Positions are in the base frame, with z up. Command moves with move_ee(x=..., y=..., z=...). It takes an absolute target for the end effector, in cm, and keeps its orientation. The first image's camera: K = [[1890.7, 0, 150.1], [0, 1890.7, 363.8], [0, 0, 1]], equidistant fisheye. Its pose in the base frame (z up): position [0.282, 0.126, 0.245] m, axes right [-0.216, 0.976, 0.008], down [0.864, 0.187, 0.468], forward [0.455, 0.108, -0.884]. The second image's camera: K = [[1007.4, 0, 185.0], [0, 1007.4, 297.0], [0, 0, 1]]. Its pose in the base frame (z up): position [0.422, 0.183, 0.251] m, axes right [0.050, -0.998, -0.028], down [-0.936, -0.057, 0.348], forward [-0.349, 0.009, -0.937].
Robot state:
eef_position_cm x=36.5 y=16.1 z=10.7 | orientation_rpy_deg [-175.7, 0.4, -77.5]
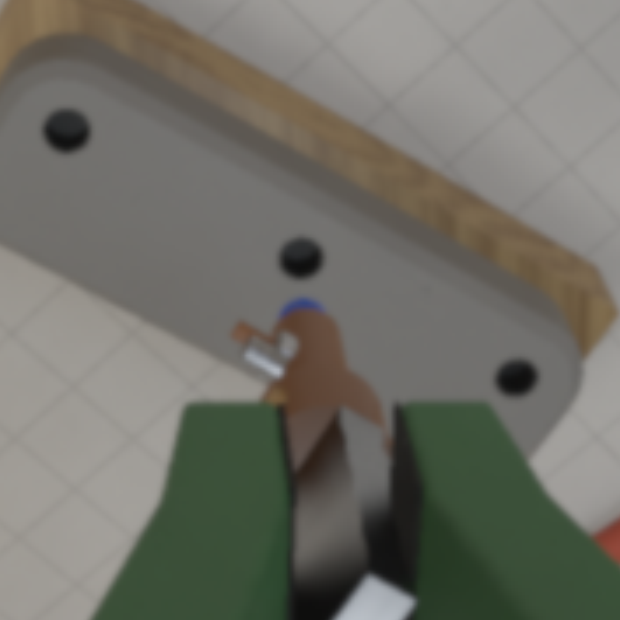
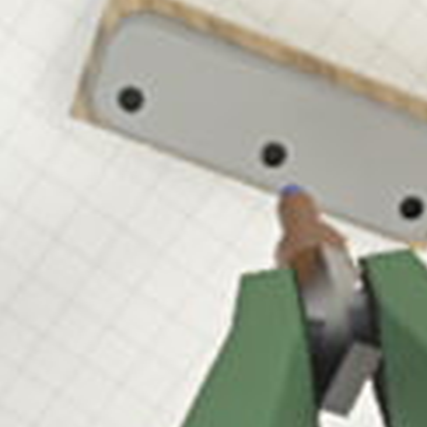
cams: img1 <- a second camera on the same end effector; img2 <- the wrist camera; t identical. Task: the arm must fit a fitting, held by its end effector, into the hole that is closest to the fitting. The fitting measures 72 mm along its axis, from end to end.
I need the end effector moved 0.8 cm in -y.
move_ee(x=36.5, y=15.3, z=10.7)

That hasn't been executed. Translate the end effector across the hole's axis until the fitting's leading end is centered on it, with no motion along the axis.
move_ee(x=36.8, y=16.4, z=10.7)

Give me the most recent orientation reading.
[-175.7, 0.4, -77.5]
